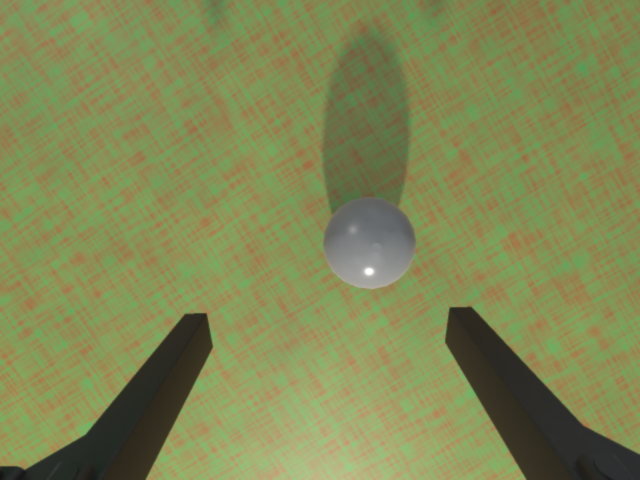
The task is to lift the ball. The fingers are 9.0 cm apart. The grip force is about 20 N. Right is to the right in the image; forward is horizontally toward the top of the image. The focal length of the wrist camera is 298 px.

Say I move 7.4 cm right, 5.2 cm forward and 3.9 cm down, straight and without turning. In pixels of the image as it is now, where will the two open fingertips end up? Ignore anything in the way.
(386, 199) and (570, 194)

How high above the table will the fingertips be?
2.7 cm

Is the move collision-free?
No

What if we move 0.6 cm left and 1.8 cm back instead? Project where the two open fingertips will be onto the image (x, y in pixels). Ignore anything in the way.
(195, 376) and (428, 371)

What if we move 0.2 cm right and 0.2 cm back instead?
(214, 335) and (451, 330)

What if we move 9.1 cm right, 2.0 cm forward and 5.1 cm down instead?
(411, 259) and (579, 254)

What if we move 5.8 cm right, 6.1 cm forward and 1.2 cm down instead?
(360, 172) and (587, 166)
